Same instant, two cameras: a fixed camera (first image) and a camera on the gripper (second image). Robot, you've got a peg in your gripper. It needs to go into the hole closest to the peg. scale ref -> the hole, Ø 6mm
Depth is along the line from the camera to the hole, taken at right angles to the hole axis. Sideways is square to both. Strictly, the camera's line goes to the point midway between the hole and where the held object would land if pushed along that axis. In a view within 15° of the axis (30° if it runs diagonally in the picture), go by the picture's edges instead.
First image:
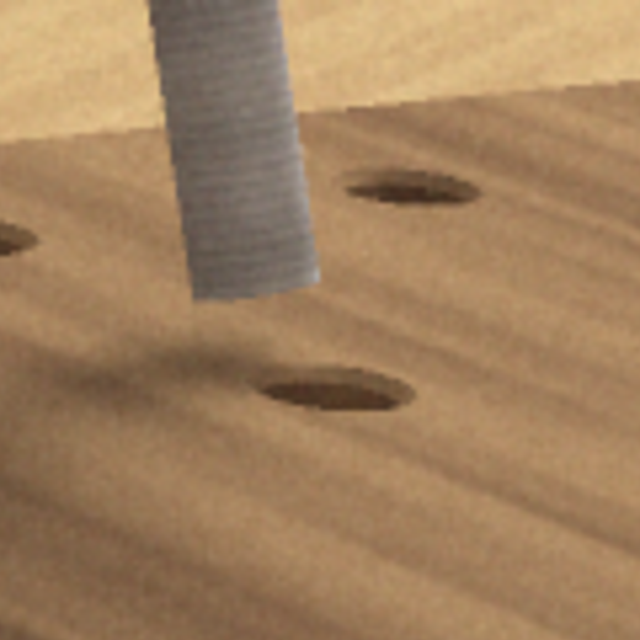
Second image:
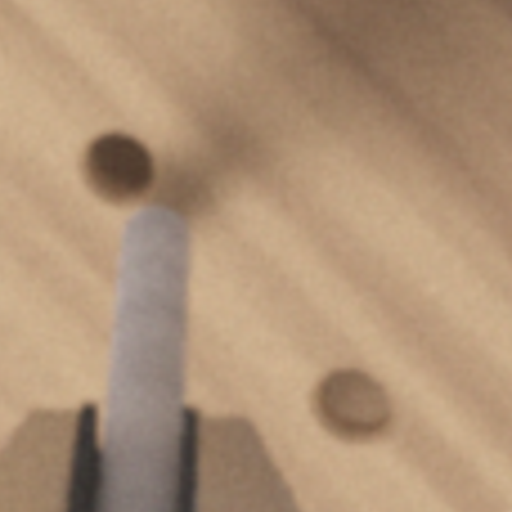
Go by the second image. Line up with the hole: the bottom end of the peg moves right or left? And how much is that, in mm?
5.5 mm left
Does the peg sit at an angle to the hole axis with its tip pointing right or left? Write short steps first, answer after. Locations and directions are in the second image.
Tip at (156, 236)
20 mm back along its center line: (144, 410)
If it were straight, that would be at (71, 378)
The difference has a component of 79.1 px right
At about 14.73 px/mm, that's 79.1 / 14.73 = 5.4 mm
Its tail end leans asin(5.4 / 20) = 16° that way, so its tip points left
So: Left
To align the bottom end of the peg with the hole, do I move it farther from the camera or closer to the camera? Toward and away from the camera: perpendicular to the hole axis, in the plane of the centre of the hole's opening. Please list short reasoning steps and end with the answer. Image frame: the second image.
The second image: tip at (156, 236), hole at (118, 168)
The first image: tip at (256, 289), hole at (332, 387)
Let g be the gap along the axis, d the offset away from the second image's camera, and s the offset to the right in the second image
s ≈ 5.5 mm
In the second image it looks 2.6 mm out along the axis: 0.55 g + 0.83 d - 0.03 s = 2.6
In the first image it looks 3.8 mm out along the axis: 0.97 g + 0.21 d + 0.15 s = 3.8
Solving: g = 2.7 mm, d = 1.5 mm
So: Closer
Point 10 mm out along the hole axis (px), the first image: (354, 155)
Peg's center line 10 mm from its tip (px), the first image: (220, 54)
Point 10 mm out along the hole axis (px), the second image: (77, 228)
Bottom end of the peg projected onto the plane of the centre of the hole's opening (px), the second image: (166, 219)
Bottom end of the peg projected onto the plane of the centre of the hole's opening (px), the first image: (250, 353)
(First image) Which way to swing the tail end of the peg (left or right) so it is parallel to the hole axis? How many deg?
14 degrees right
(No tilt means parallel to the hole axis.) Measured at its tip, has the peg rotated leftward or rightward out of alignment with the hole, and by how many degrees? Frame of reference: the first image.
Rightward, 14°
